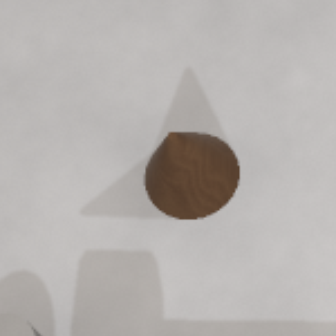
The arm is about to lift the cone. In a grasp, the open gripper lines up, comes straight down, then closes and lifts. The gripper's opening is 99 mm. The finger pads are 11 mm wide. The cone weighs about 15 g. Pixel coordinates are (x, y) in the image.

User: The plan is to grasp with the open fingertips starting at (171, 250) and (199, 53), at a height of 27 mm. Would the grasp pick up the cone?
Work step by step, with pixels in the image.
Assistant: Way in: clear.
The fingers overlap it by 17 mm from their tips.
Width at the pads: 19 mm
Once gripped, the pads press on it about 25° from head-on.
Weight: about 15 g
Center of mass: (186, 165), 2 mm horizontally from the middle of where it's gripped
The pads can hold that.
Answer: Yes.
